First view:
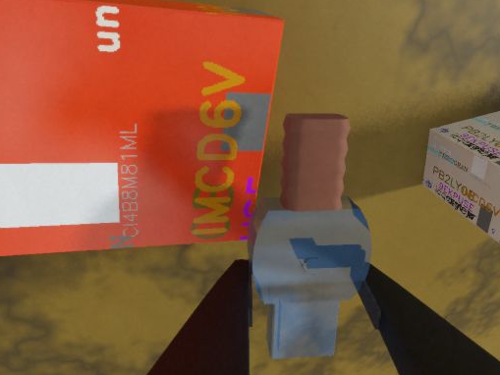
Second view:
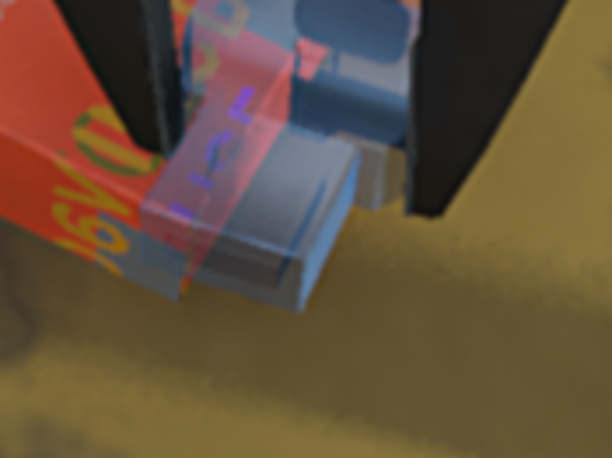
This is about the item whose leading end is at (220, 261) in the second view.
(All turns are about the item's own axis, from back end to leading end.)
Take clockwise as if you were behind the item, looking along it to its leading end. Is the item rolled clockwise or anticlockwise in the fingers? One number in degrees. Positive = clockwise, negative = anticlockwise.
-6
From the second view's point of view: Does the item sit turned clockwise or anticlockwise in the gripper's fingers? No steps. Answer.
Clockwise
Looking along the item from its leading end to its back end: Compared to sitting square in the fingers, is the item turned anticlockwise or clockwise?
Clockwise
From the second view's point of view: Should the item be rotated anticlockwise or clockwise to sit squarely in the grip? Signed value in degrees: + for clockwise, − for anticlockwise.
-6
